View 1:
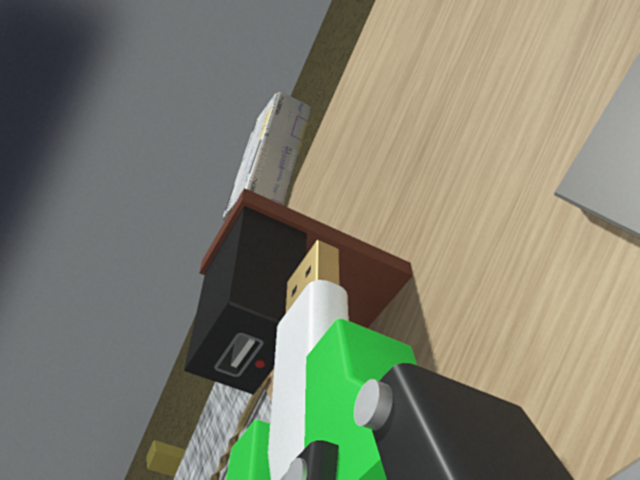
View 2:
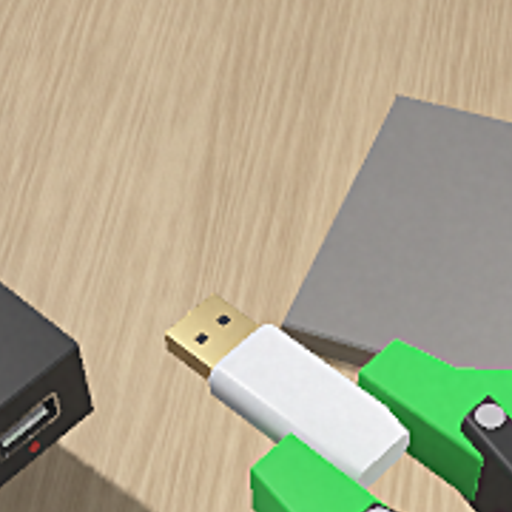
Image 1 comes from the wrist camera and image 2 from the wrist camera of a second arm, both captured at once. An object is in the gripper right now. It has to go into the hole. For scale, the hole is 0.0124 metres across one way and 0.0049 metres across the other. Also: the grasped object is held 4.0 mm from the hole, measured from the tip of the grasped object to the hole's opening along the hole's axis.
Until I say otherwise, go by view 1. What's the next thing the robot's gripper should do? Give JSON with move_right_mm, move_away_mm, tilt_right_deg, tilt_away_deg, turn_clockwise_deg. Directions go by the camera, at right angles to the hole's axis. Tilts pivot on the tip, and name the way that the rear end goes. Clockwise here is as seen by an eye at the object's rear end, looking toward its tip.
{"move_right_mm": -13.4, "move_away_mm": 31.1, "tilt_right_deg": 0, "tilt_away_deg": 0, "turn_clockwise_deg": 0}
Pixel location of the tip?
(312, 265)
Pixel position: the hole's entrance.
(238, 355)
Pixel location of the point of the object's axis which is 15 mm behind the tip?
(311, 323)
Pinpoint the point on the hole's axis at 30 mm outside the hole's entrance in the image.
(221, 479)
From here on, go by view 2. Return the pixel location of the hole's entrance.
(27, 427)
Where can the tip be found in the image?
(189, 320)
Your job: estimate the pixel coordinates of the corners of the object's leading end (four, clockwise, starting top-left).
(163, 332), (213, 291), (215, 309), (166, 350)
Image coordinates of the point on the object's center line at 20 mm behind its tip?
(274, 383)
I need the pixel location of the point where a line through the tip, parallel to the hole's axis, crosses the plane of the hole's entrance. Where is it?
(173, 308)
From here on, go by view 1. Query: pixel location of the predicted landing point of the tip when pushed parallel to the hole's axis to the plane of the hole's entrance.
(312, 252)
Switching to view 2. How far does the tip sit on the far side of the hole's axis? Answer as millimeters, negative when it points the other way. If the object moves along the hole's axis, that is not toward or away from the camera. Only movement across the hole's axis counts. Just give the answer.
14.2
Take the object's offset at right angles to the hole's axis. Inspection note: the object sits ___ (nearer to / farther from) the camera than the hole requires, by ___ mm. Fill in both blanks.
Farther from, 14.2 mm
